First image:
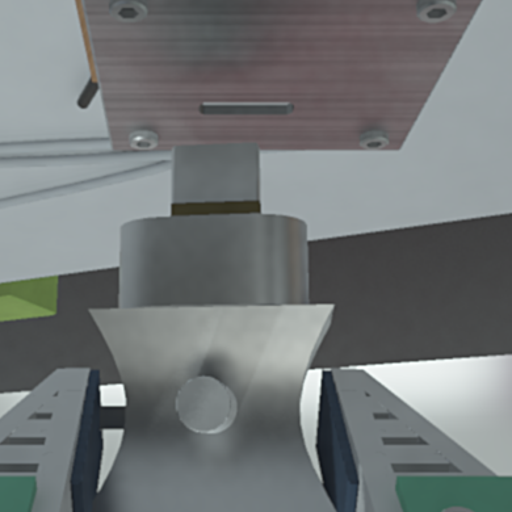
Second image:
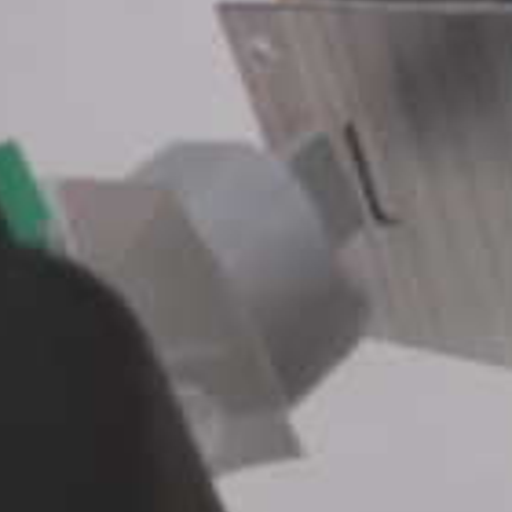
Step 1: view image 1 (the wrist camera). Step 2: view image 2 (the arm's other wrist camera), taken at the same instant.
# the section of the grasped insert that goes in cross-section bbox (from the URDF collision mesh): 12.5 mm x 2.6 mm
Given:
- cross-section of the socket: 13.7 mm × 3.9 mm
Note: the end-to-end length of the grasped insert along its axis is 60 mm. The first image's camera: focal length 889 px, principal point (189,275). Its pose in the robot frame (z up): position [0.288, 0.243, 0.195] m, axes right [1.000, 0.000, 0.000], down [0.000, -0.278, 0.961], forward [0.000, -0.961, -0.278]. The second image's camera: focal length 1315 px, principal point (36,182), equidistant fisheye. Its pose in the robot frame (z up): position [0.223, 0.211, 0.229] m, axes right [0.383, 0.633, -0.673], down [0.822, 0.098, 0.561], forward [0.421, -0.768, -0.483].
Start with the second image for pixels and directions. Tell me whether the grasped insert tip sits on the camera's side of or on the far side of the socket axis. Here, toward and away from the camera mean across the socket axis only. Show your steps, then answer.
The second image: tip at (338,176), socket at (372,175)
The first image: tip at (215,146), socket at (246,108)
Let g be the gap along the axis, d the offset away from the second image's camera, and s the offset to the right in the second image
s ≈ -2.5 mm
In the second image it looks 2.5 mm out along the axis: 0.77 g + 0.64 d + 0.01 s = 2.5
In the first image it looks -4.4 mm across the axis (right is positive): 0.59 d + 0.81 s = -4.4
Solving: g = 6.6 mm, d = -4.0 mm
So: camera's side
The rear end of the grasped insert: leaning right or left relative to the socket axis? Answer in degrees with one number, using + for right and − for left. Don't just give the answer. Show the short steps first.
Tip at (338,176)
20 mm back along its center line: (211,288)
If it were straight, that would be at (225,292)
The difference has a component of 12.7 px left
At about 10.3 px/mm, that's 12.7 / 10.3 = 1.2 mm
Its rear end leans asin(1.2 / 20) = 3° that way, so its tip points right
So: -3
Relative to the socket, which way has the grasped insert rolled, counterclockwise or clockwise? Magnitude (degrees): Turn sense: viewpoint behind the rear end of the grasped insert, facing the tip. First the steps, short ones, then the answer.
Across its tip, its midline runs from (317,128) to (359,223)
Matched to the socket, that would run from (322,128) to (354,222)
So it's rolled about 7° counterclockwise
So: counterclockwise, 7°
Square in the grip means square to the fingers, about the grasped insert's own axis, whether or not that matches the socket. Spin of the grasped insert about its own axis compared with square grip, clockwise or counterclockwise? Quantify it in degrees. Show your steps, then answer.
Across its tip, its midline runs from (317,128) to (359,223)
Square in the fingers, that would run from (322,128) to (354,222)
So it's rolled about 7° counterclockwise
So: counterclockwise, 7°
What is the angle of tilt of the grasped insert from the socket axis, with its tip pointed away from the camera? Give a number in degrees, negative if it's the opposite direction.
-4
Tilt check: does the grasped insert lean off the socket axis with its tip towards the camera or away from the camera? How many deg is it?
towards, 4°
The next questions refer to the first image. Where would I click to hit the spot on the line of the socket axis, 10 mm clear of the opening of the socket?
(247,172)
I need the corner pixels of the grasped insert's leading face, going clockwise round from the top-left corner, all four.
(173,145), (256,142), (257,147), (175,151)
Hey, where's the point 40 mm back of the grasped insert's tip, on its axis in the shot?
(217,433)
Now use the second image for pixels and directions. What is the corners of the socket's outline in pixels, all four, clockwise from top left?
(340,121), (369,124), (401,227), (374,223)
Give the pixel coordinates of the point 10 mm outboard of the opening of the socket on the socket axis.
(322,228)
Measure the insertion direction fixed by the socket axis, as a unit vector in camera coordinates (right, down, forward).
[0.67, -0.56, 0.48]
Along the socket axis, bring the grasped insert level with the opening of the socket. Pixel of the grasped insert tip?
(372,141)
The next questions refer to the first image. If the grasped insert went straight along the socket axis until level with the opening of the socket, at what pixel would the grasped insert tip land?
(215,104)
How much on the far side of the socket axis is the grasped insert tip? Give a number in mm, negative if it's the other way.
-1.8
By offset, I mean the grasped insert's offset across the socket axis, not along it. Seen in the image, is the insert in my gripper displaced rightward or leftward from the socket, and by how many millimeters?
Leftward, 4.5 mm
